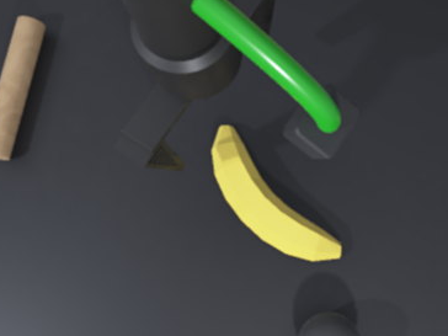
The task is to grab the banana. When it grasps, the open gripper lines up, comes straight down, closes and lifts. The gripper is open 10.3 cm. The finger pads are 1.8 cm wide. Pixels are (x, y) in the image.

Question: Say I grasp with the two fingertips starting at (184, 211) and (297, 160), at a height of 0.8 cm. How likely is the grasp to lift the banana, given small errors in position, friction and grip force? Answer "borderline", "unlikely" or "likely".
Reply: likely
